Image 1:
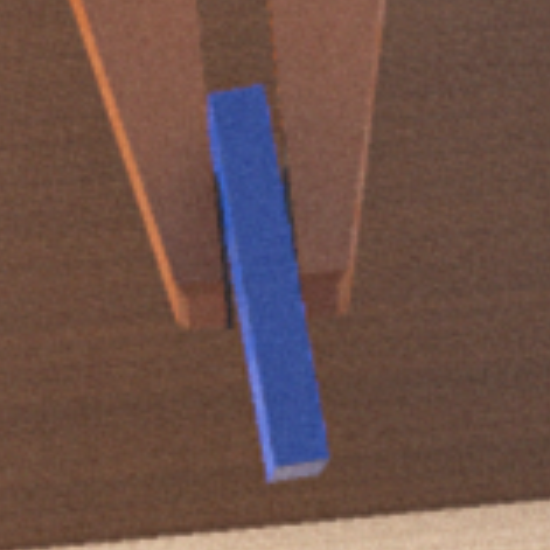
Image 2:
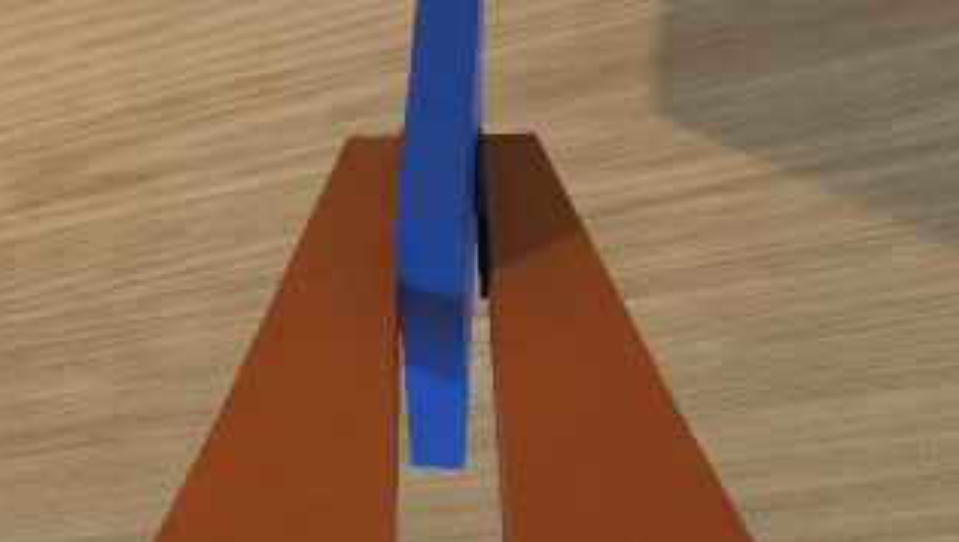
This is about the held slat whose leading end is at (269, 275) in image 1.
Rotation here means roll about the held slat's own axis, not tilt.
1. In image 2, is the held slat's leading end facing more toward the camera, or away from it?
away
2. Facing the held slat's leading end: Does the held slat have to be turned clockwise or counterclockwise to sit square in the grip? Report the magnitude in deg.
5° clockwise
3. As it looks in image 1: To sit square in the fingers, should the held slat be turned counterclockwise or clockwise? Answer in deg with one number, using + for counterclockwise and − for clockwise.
-5
